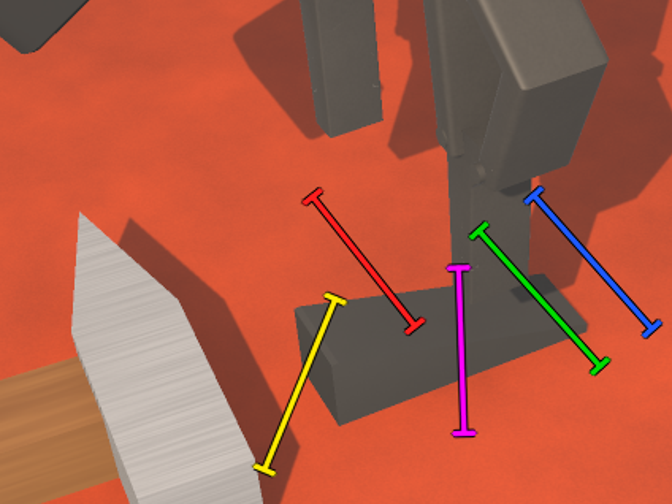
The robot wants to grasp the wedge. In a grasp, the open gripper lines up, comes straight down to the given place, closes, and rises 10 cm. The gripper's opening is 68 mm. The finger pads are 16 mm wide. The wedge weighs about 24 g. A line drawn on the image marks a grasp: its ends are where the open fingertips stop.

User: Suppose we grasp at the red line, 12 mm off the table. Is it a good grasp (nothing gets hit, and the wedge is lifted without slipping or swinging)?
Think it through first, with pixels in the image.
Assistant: Open fingertips: [312, 196] and [414, 326]
Way in: a finger hits the wedge at [389, 323].
Answer: No.
